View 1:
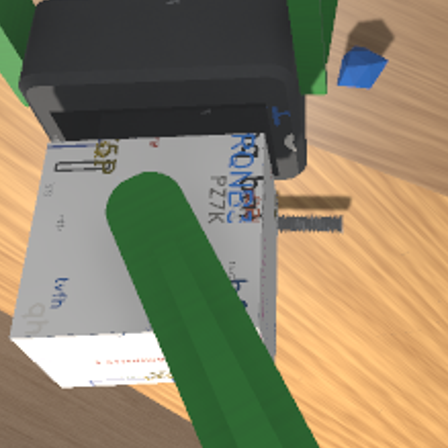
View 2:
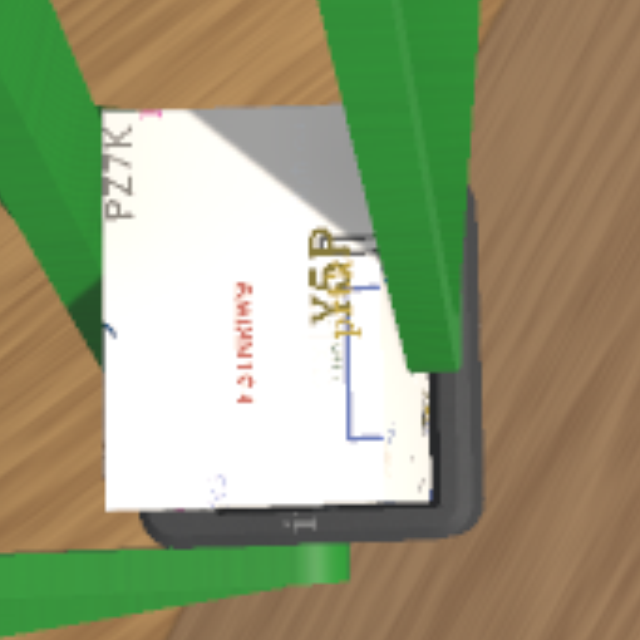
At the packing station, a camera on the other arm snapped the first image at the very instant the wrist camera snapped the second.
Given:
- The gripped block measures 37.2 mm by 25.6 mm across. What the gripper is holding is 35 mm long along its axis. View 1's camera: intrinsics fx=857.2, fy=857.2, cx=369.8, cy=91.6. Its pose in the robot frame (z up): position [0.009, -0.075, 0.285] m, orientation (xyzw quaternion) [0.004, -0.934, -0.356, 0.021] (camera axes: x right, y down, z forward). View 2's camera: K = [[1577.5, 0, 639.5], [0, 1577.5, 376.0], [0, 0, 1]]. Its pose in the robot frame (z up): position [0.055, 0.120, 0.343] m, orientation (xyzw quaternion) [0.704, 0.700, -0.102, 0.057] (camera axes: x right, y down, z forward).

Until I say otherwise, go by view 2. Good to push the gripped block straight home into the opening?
Yes. It's lined up and straight, so guide it straight in.
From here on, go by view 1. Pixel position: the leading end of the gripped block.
(171, 173)
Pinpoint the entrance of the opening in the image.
(172, 145)
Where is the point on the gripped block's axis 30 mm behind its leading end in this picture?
(155, 332)
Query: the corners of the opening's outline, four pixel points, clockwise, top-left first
(49, 111), (265, 103), (279, 175), (90, 183)
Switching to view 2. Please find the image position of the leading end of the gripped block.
(315, 342)
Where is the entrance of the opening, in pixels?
(325, 349)
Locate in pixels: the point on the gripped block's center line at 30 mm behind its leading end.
(252, 310)
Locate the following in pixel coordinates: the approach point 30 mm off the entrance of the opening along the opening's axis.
(269, 320)
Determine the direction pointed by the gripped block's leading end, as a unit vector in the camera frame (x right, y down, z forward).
[-0.01, 0.08, 1.00]
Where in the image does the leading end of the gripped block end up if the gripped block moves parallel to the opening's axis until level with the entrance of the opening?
(325, 347)
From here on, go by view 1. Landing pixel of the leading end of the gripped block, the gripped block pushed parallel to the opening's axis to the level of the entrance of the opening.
(173, 145)
